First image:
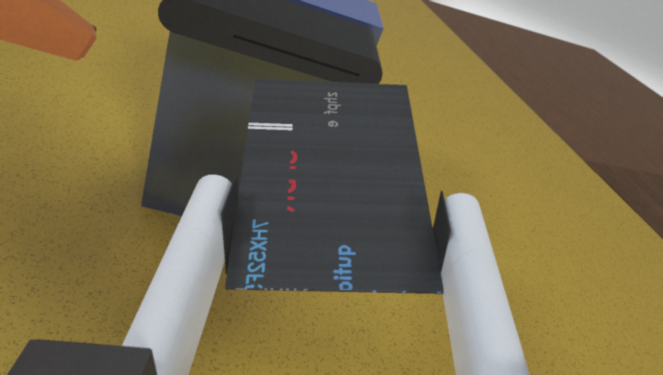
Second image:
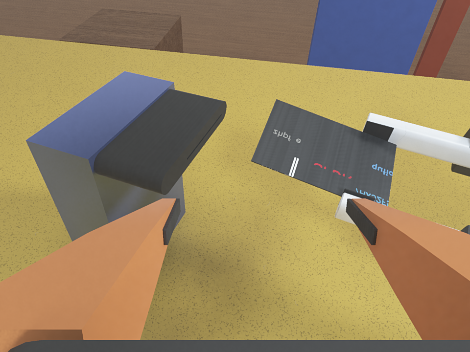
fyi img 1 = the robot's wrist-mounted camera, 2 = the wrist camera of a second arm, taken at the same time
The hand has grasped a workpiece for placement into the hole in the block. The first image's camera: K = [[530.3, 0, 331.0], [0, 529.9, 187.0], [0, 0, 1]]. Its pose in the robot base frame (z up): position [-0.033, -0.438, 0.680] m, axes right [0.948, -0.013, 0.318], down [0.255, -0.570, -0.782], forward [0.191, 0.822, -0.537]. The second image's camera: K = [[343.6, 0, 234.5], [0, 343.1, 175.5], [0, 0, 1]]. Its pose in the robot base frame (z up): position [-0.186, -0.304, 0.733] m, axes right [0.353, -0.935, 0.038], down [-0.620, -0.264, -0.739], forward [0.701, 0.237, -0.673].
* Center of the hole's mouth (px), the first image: [297, 56]
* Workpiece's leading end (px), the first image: [331, 82]
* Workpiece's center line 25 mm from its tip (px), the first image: [332, 128]
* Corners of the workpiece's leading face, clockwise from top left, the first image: [259, 78], [403, 84], [402, 86], [259, 80]
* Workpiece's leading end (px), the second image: [264, 128]
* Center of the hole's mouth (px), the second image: [205, 134]
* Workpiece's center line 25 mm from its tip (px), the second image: [300, 142]
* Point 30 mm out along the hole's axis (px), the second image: [248, 146]
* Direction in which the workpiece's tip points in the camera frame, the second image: [-0.93, -0.37, 0.05]
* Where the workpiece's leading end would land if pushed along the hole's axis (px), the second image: [212, 115]
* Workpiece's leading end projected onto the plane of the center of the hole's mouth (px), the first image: [330, 47]

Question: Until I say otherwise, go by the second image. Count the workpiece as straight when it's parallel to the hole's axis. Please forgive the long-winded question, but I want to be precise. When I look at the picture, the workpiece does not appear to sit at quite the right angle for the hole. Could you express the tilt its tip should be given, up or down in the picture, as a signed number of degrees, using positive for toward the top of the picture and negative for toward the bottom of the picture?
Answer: -7°

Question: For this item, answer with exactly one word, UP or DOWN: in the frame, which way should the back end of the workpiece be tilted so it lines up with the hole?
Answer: UP

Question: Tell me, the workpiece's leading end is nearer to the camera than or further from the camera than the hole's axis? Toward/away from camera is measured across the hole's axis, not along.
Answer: Further

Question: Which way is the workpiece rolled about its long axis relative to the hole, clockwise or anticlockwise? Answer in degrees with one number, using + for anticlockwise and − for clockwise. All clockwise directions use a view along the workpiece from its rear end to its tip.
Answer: 15

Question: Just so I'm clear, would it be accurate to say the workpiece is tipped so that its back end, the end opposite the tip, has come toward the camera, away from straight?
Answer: No

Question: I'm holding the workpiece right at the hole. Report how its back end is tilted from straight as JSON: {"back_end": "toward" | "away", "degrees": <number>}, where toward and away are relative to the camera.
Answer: {"back_end": "away", "degrees": 10}

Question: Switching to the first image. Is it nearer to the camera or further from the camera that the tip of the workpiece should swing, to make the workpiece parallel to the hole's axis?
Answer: Further

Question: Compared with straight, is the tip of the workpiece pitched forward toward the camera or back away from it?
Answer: The tip is pitched forward toward the camera.
